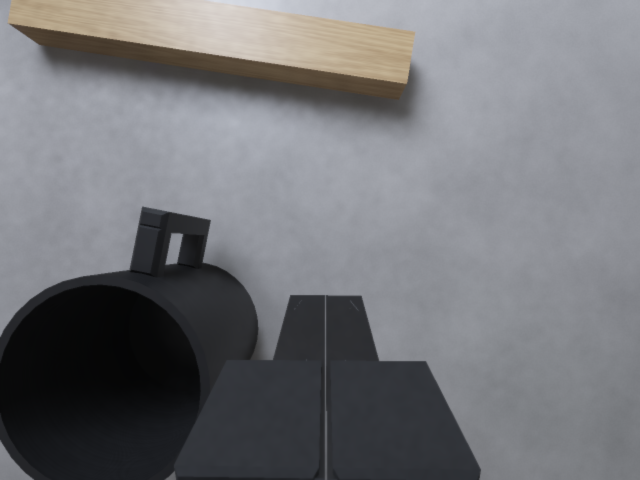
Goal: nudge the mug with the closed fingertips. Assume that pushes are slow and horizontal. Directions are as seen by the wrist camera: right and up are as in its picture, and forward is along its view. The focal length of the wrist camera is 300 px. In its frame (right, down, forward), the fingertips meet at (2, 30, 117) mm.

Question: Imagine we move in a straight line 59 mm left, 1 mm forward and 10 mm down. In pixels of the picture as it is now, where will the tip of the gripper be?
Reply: (175, 341)

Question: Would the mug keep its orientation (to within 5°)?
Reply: Yes

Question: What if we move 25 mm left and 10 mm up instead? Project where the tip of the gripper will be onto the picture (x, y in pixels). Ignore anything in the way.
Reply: (261, 291)

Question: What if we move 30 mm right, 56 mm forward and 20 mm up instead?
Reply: (375, 258)

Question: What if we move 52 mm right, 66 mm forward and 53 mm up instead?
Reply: (408, 203)

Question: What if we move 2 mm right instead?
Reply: (330, 317)
